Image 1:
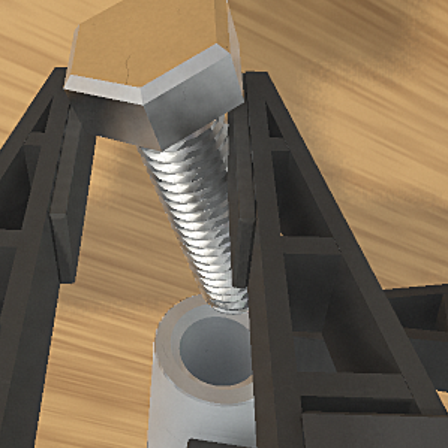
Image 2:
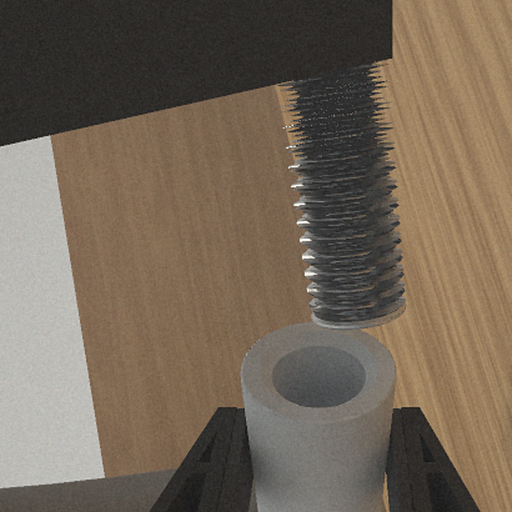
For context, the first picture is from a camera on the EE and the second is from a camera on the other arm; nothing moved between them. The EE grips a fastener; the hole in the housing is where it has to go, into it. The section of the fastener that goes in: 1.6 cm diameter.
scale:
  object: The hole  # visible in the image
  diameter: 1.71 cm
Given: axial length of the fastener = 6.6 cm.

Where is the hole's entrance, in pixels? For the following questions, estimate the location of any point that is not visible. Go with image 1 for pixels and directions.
(220, 344)

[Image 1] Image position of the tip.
(237, 282)

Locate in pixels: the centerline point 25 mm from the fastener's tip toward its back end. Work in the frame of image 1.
(209, 207)

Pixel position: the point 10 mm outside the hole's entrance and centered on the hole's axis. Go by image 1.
(225, 314)

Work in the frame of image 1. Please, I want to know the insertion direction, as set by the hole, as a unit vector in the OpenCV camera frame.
[-0.06, 0.79, 0.61]

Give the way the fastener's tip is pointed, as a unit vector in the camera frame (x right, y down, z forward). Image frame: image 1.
[0.27, 0.71, 0.65]

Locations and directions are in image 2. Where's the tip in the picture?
(358, 314)

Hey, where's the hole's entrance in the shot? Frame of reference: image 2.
(318, 366)

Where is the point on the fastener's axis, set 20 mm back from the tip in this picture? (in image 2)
(344, 183)

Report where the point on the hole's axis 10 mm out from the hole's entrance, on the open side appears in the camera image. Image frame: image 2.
(318, 320)

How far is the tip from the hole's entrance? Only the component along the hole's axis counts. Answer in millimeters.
12.5 mm

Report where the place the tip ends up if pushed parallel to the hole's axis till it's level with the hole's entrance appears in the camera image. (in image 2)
(355, 373)

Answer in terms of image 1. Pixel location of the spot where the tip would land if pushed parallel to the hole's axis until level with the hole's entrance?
(231, 320)

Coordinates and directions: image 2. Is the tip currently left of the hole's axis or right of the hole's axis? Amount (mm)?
6.6 mm right

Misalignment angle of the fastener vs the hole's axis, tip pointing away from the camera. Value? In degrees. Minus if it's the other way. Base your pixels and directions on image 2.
-18

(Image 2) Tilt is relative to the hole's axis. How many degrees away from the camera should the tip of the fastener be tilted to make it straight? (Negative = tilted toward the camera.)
18°

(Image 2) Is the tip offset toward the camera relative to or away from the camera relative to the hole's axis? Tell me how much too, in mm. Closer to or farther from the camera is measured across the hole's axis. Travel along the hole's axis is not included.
1.5 mm toward

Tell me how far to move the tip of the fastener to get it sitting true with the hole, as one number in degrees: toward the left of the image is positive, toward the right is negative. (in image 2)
8°

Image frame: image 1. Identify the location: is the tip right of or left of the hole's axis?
right

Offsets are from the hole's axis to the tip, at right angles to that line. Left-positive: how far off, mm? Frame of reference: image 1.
-1.5 mm

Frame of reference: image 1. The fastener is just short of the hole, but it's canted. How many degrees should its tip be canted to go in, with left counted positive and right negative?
+17°
